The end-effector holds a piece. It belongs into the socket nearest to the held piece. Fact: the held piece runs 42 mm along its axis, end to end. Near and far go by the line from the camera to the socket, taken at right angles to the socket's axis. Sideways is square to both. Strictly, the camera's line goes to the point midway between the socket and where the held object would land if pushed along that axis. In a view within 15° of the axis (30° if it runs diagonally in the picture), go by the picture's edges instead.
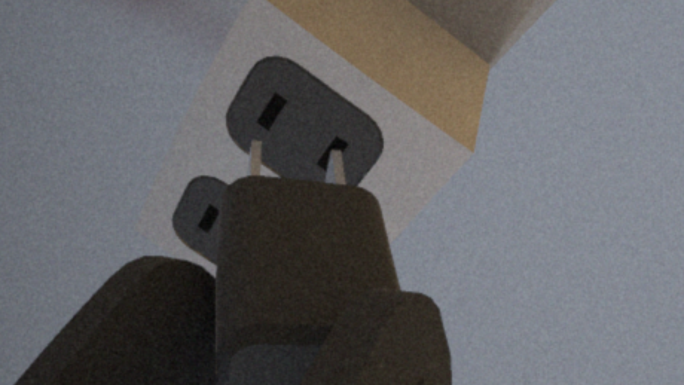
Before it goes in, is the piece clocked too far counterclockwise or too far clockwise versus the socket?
counterclockwise

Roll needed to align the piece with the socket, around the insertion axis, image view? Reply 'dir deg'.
cw 20

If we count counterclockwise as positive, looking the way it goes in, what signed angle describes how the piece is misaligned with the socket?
20°

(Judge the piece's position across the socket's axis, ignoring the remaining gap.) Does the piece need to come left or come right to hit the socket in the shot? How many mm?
Left, 1.1 mm

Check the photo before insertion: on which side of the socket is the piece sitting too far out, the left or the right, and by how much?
The right, 1.1 mm

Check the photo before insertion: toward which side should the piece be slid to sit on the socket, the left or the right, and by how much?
The left, 1.1 mm

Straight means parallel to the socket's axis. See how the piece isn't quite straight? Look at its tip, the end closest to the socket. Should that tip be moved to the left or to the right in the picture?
Right

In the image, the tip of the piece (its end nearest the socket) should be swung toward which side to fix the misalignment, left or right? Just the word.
right

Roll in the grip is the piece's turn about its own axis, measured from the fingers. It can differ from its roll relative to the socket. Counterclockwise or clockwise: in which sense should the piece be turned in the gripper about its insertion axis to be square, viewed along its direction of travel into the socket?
Counterclockwise

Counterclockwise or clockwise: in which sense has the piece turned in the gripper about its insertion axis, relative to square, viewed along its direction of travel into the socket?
Clockwise

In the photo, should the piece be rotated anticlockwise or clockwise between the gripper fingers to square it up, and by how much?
It should be rotated 27° anticlockwise between the fingers.

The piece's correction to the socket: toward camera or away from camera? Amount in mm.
Away from camera, 1.7 mm.

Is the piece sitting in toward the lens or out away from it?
in

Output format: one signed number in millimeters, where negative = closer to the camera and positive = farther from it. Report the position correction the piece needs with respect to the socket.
1.7
